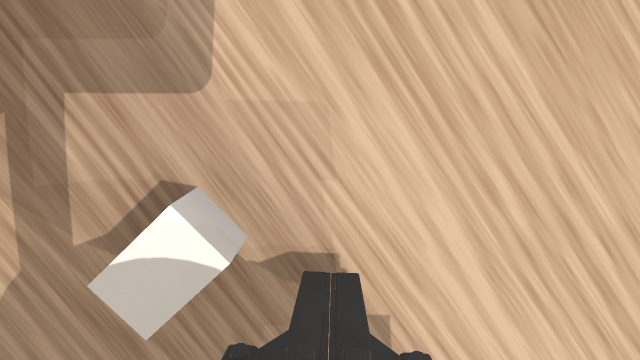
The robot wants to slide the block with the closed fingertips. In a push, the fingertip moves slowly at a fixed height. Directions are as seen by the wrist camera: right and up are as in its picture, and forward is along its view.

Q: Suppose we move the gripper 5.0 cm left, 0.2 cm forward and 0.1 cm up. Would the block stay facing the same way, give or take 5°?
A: No
